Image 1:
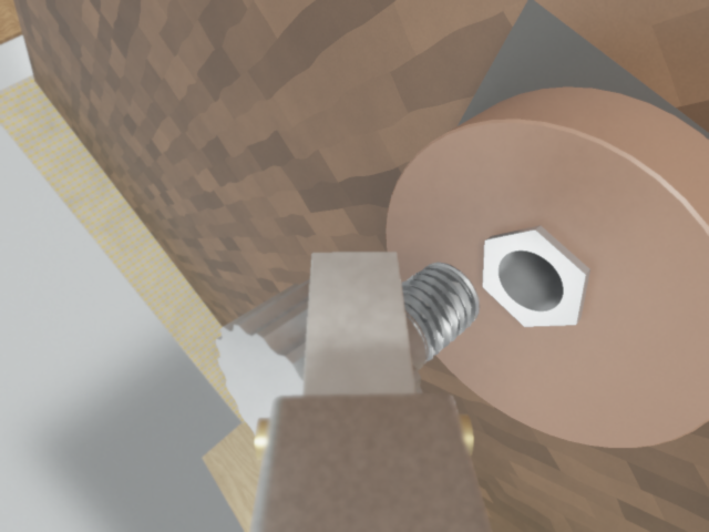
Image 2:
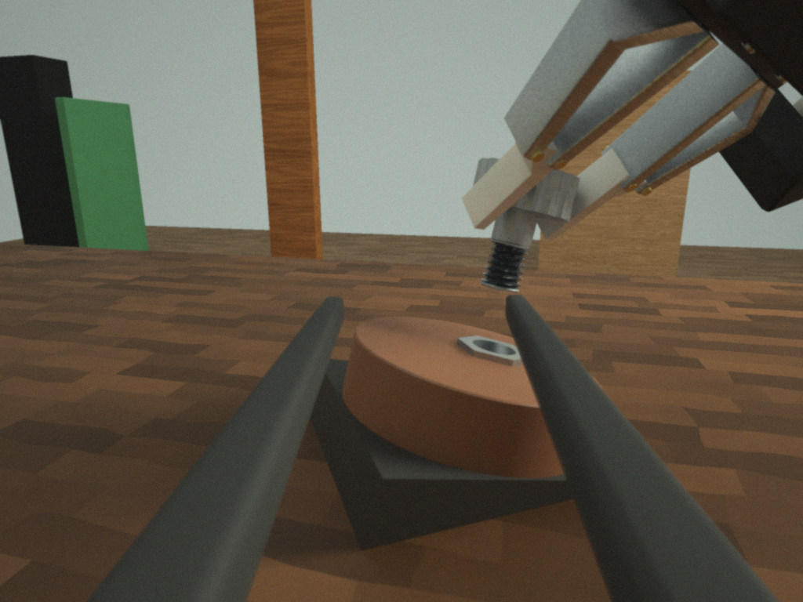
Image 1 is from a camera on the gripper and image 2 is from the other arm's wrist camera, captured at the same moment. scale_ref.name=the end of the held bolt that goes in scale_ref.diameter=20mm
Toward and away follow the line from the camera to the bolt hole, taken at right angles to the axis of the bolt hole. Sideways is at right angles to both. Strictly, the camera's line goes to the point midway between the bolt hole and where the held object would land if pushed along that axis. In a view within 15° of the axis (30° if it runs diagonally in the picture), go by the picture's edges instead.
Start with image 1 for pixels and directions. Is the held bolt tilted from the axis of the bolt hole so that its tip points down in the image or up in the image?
down

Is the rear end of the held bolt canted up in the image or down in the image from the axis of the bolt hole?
up

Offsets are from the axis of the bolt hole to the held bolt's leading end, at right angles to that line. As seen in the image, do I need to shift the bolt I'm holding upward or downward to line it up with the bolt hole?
downward
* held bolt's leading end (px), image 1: [450, 293]
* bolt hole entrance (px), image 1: [529, 281]
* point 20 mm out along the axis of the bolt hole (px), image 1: [493, 317]
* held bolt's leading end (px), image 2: [499, 288]
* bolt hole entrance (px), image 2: [494, 347]
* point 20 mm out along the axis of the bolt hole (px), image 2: [504, 307]
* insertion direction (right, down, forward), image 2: [-0.21, 0.96, 0.19]
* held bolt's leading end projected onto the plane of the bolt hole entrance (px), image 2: [486, 339]
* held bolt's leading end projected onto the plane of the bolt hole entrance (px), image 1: [502, 248]

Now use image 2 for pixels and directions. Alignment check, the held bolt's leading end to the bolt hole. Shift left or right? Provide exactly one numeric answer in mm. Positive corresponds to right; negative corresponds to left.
+4.5

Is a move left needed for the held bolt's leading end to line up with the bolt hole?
no
